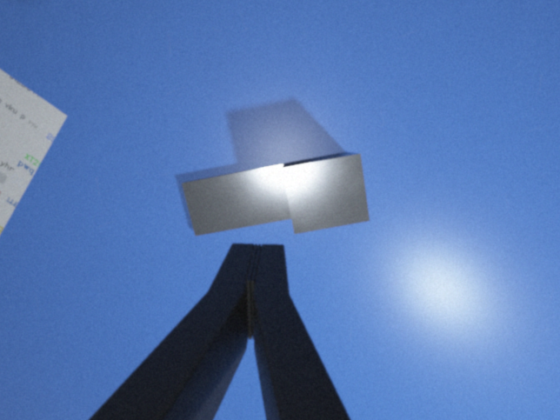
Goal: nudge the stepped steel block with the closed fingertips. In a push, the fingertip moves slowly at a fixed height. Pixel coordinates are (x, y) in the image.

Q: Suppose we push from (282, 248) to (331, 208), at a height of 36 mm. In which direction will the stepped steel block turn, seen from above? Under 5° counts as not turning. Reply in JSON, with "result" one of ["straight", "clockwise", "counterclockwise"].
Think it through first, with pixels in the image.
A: In the image, it goes mostly right.
The center of mass is at (303, 191).
The push's line passes below the center of mass.
Pushing right, below the center of mass, turns it counterclockwise.
Answer: {"result": "counterclockwise"}
